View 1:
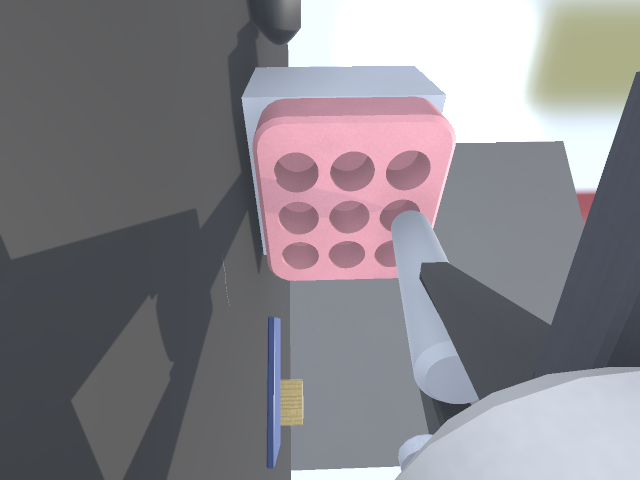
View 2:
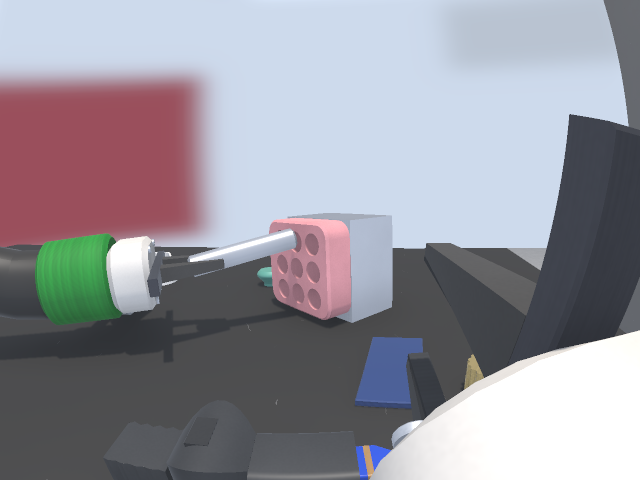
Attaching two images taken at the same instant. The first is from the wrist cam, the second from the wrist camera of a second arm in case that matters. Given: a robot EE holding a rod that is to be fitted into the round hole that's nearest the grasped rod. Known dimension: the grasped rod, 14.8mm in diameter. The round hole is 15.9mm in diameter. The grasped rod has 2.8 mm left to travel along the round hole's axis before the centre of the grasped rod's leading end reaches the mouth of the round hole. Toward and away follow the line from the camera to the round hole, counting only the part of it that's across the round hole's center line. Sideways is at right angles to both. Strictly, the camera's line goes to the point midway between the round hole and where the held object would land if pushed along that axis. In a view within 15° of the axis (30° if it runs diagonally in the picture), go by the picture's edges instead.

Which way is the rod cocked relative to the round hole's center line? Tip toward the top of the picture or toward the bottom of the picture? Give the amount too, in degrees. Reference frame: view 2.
7° up

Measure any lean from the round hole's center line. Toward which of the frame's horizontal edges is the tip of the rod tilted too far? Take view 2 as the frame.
Toward the top edge

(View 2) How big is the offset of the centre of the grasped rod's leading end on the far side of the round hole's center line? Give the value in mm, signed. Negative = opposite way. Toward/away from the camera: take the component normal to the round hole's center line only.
-3.8

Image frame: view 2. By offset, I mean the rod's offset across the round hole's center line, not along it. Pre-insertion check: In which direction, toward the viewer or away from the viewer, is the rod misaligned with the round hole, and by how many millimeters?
Toward the viewer, 3.8 mm

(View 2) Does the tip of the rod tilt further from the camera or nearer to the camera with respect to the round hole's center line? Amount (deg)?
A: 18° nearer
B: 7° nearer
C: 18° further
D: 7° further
A
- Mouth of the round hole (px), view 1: (399, 216)
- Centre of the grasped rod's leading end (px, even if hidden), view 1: (409, 227)
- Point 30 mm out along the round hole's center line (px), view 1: (420, 271)
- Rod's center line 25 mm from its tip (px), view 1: (418, 254)
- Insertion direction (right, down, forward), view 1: [-0.03, -0.63, 0.78]
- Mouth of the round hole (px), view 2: (295, 242)
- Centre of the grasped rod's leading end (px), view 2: (294, 237)
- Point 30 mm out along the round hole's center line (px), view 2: (259, 247)
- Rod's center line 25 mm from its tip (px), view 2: (261, 246)
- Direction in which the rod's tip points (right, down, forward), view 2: [0.91, -0.26, 0.34]
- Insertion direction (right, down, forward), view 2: [0.78, -0.12, 0.62]
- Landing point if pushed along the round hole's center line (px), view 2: (297, 237)
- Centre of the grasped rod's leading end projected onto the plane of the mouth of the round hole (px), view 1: (408, 222)

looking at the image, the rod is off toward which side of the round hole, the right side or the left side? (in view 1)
the right side

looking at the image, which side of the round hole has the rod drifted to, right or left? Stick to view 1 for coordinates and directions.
right
